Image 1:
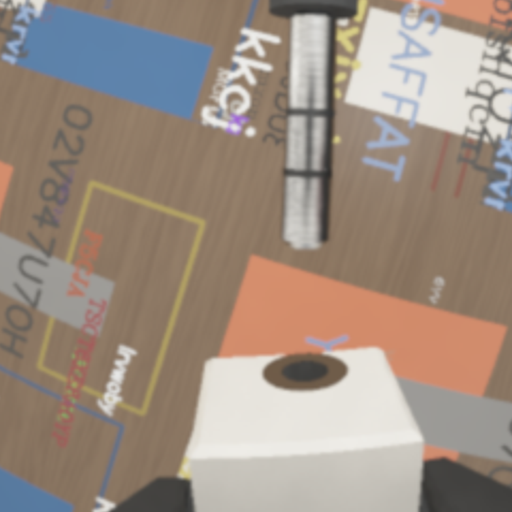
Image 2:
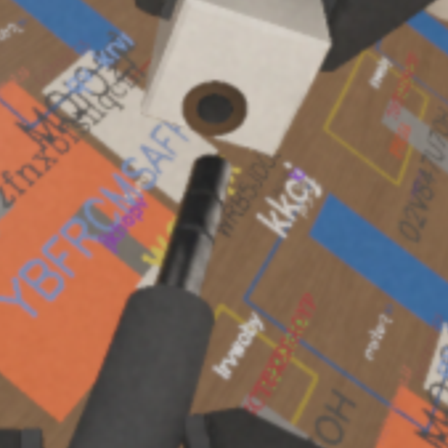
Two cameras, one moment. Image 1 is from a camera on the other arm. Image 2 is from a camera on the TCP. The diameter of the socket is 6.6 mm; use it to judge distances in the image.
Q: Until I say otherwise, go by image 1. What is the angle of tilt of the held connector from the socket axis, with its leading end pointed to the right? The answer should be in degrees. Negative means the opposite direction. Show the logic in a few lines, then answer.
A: Leading end at (304, 245)
20 mm back along its center line: (311, 90)
If it were straight, that would be at (296, 89)
The difference has a component of 15.1 px to the right
At about 7.92 px/mm, that's 15.1 / 7.92 = 1.9 mm
Its back end leans asin(1.9 / 20) = 5° that way, so its leading end points to the left
Answer: -5

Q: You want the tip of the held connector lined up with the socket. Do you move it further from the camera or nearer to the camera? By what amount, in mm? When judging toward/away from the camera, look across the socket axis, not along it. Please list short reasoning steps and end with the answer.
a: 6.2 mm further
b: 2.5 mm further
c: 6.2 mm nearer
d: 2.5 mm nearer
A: Image 1: leading end at (304, 245), socket at (305, 371)
Image 2: leading end at (212, 165), socket at (214, 109)
Let g be the gap along the axis, d the offset away from image 1's camera, and s the offset to the right in image 1
s ≈ 0.5 mm
In image 1 it looks 16.1 mm out along the axis: 0.88 g + 0.47 d = 16.1
In image 2 it looks 8.9 mm out along the axis: 0.56 g + 0.77 d - 0.31 s = 8.9
Solving: g = 19.6 mm, d = -2.5 mm
Answer: b

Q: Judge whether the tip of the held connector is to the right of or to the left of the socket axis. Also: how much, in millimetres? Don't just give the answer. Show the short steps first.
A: Leading end at (304, 245), socket at (305, 371)
Gap along the axis ≈ 19.5 mm
Pushed straight in, it lands at (309, 379)
Its miss has a component of 3.8 px to the right
Scale that way ≈ 7.25 px/mm
Offset = 3.8 / 7.25 = 0.5 mm
Answer: 0.5 mm right

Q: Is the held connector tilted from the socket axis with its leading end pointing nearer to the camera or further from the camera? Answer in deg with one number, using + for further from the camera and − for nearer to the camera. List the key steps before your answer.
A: If it were straight, the held connector would be seen about 74° from end-on
It's seen about 80° from end-on
Its back end leans 80 - 74 = 6° further from the camera, so its leading end points nearer to the camera
Answer: -6
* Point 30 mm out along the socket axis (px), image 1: (296, 162)
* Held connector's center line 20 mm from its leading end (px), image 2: (186, 258)
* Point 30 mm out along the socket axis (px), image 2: (205, 221)
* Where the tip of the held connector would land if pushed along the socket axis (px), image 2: (217, 97)
